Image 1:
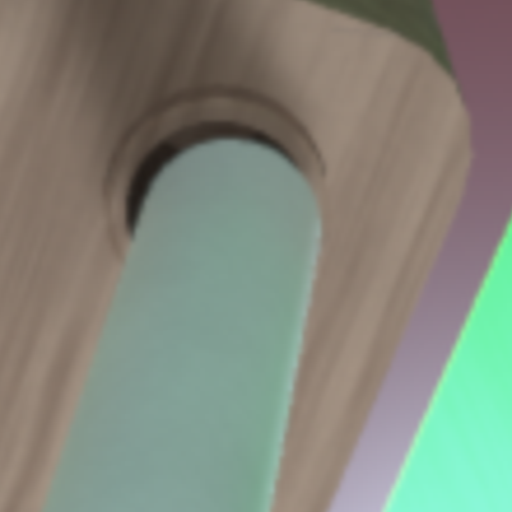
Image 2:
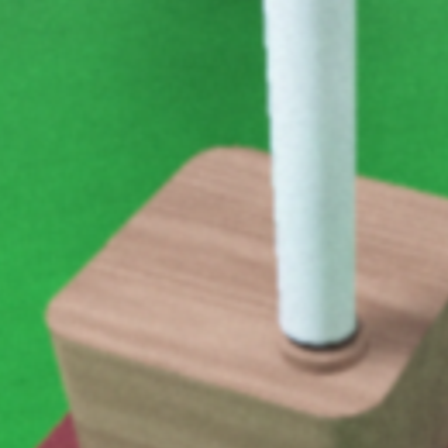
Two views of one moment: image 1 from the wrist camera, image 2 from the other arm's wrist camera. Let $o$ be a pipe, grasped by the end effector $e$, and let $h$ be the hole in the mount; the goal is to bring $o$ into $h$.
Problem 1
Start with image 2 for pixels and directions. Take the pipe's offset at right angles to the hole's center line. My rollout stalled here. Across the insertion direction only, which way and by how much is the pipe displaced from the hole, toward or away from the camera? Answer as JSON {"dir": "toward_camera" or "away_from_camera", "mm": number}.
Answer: {"dir": "toward_camera", "mm": 1}
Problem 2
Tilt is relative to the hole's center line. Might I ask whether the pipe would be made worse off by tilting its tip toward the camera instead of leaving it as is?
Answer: Yes
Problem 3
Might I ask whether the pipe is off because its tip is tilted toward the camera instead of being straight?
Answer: Yes
